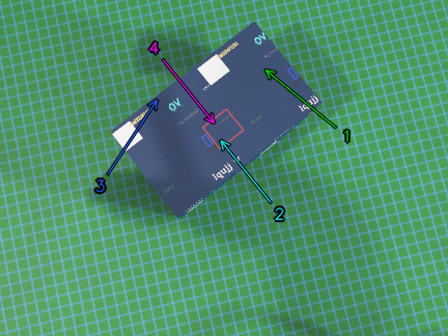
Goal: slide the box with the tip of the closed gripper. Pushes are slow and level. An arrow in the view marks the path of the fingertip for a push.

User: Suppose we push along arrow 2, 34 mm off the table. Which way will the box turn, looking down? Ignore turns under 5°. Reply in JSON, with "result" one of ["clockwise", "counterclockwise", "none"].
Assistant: {"result": "none"}

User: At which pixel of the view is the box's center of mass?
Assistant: (214, 127)

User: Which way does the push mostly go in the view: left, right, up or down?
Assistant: up

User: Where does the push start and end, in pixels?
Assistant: From (270, 202) to (221, 140)
